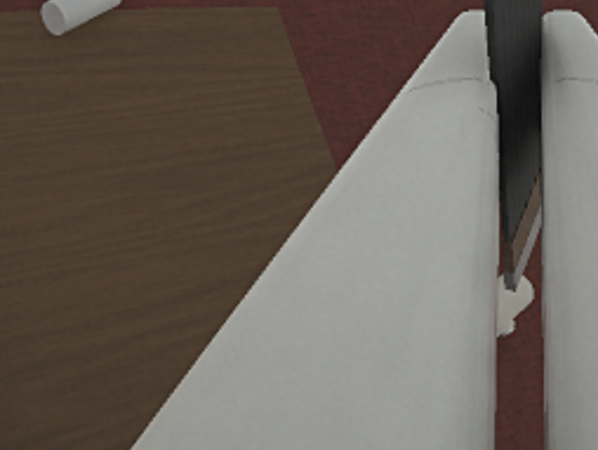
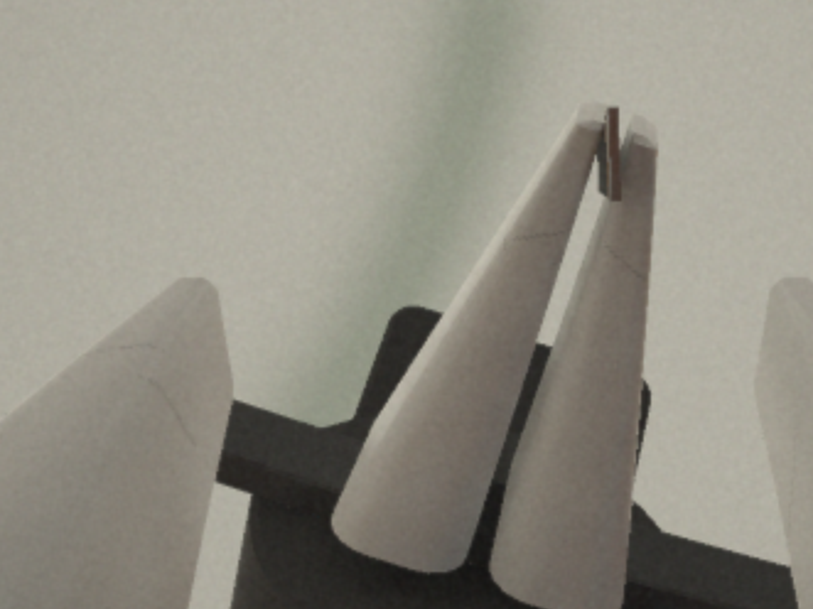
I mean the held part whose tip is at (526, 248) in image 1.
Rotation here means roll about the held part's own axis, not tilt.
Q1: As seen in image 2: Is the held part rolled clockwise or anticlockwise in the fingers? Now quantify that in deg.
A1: anticlockwise, 18.7°
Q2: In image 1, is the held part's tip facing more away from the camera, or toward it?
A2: away
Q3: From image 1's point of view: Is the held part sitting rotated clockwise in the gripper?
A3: yes
